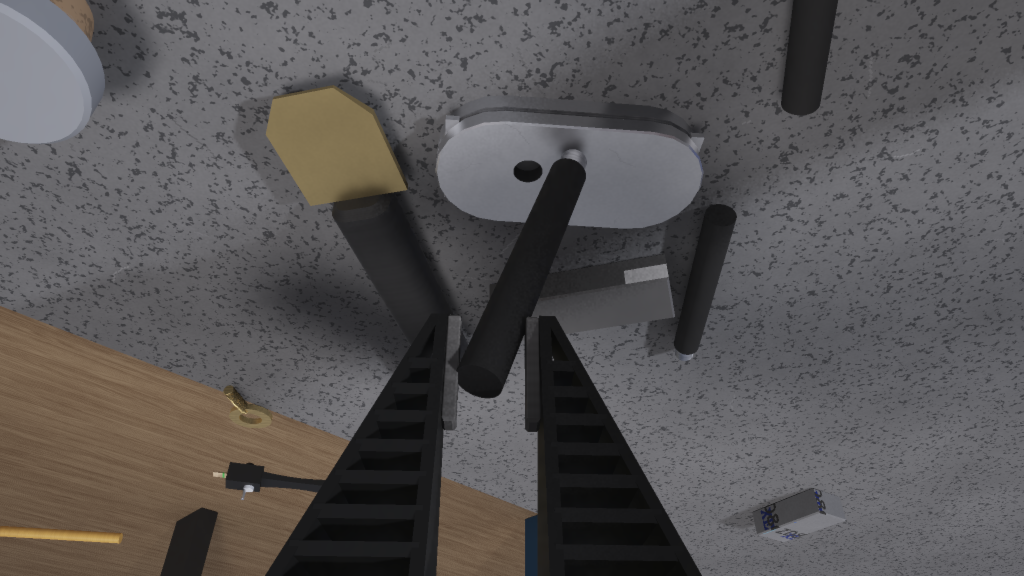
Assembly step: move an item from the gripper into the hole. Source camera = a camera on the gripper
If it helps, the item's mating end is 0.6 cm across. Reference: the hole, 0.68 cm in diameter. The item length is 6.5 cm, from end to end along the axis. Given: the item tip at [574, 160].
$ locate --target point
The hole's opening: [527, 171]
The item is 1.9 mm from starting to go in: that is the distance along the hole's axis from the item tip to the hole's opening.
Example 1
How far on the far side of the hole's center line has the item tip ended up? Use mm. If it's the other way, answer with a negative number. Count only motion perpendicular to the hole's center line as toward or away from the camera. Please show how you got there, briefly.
Tip at [574, 160], hole at [527, 171]
Gap along the axis ≈ 1.9 mm
Pushed straight in, it lands at [573, 154]
Its miss has a component of 14.1 px to the near side
Scale that way ≈ 3.34 px/mm
Offset = 14.1 / 3.34 = 4.2 mm
Final answer: -4.2
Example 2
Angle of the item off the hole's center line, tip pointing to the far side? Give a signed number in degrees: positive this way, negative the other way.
+9
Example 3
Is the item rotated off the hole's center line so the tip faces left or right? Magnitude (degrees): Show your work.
Tip at [574, 160]
50 mm back along its center line: [507, 315]
If it were straight, that would be at [588, 347]
The difference has a component of 79.4 px left
At about 5.67 px/mm, that's 79.4 / 5.67 = 14.0 mm
Its tail end leans asin(14.0 / 50) = 16° that way, so its tip points right
Final answer: 16° right
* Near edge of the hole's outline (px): [527, 160]
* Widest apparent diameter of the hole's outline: 29 px
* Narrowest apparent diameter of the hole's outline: 22 px
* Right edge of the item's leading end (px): [587, 161]
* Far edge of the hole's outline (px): [528, 182]
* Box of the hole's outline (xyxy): [513, 160, 542, 182]
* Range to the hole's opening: 16.4 cm
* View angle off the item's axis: 35°
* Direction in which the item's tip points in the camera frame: [0.29, -0.67, 0.69]
